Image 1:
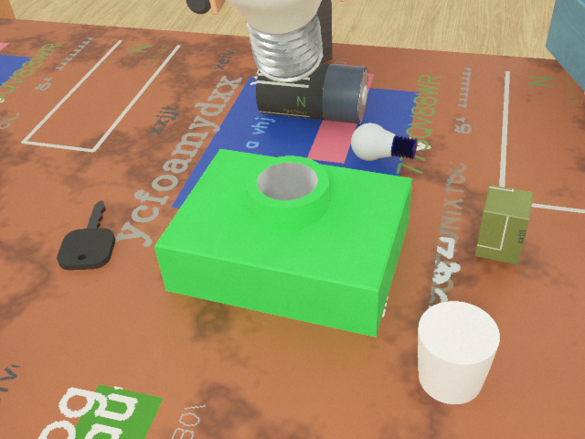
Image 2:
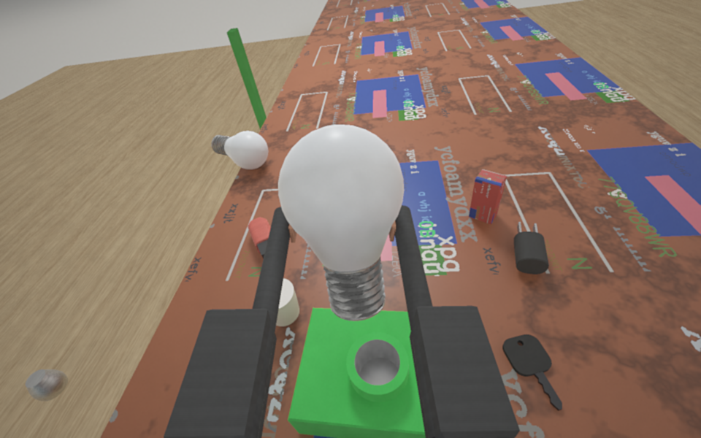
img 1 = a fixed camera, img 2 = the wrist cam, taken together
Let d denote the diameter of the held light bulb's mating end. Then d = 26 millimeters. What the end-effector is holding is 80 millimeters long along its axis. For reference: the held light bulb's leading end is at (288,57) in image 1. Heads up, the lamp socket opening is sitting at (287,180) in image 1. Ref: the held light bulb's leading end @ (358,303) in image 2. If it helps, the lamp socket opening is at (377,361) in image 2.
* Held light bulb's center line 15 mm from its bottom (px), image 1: (284,28)
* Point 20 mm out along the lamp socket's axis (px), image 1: (284,143)
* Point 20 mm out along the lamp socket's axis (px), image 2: (374,345)
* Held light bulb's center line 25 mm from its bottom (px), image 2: (351,256)
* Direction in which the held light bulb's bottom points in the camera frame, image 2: [0.13, 0.91, 0.40]
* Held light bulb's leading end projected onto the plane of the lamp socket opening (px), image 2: (369,359)
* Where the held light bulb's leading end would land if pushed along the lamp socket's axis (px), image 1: (296,183)

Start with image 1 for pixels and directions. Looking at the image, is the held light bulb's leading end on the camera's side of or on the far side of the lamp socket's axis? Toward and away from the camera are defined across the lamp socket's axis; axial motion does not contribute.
Camera's side

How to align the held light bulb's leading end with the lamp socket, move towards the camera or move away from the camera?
Away

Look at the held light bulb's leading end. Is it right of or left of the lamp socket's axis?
Right

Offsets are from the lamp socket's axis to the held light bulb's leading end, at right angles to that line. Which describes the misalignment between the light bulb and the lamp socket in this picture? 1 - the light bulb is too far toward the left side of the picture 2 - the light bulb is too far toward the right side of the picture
2

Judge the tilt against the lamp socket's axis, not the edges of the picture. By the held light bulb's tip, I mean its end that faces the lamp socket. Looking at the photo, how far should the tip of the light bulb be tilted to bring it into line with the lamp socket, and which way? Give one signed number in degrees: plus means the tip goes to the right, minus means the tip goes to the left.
-4°

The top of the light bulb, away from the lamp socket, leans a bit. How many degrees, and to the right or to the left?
4° to the left

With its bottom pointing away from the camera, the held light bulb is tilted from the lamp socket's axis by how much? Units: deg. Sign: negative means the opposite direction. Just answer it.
20

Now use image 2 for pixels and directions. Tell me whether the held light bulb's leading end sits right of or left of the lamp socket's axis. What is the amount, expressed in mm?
4.3 mm left

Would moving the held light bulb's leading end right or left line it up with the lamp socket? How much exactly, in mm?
4.3 mm right
